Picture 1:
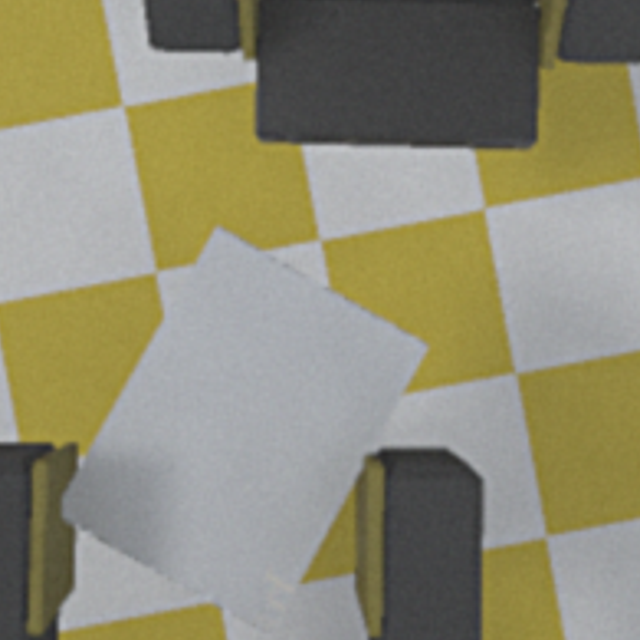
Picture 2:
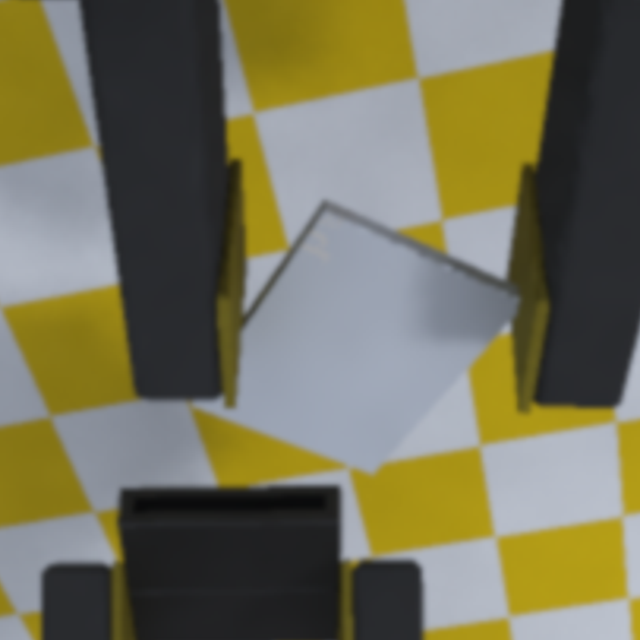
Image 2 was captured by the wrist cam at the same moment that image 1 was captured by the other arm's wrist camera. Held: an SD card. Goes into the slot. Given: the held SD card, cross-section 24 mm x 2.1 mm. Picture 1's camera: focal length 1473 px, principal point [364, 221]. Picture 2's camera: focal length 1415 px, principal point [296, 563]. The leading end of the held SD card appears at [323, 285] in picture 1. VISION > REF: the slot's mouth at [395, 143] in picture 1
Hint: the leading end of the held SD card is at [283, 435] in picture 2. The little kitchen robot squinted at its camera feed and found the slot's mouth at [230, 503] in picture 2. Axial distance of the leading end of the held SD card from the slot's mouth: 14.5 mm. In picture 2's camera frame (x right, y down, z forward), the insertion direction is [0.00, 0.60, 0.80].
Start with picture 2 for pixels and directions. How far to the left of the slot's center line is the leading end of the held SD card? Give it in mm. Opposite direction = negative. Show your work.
Leading end at [283, 435], slot at [230, 503]
Gap along the axis ≈ 14.5 mm
Pushed straight in, it lands at [284, 513]
Its miss has a component of 54.0 px to the right
Scale that way ≈ 7.93 px/mm
Offset = 54.0 / 7.93 = 6.8 mm
Final answer: -6.8

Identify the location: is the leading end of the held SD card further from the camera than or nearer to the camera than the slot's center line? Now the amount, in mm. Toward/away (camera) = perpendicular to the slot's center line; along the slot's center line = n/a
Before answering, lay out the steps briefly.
Picture 2: leading end at [283, 435], slot at [230, 503]
Picture 1: leading end at [323, 285], slot at [395, 143]
Let g be the gap along the axis, d the offset away from picture 2's camera, and s the offset to the right in picture 2
s ≈ 6.8 mm
In picture 2 it looks 7.6 mm out along the axis: 0.64 g + 0.77 d - 0.02 s = 7.6
In picture 1 it looks 14.2 mm out along the axis: 0.99 g + 0.12 d = 14.2
Solving: g = 14.6 mm, d = -2.1 mm
Final answer: Nearer, 2.1 mm
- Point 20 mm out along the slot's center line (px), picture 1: [390, 342]
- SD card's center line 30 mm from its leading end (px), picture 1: [172, 555]
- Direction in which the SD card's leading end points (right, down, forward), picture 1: [0.49, -0.87, 0.10]
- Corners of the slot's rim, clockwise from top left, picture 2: [133, 496], [326, 494], [326, 510], [132, 512]
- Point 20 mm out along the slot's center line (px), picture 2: [223, 392]
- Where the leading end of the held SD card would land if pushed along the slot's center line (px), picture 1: [327, 139]
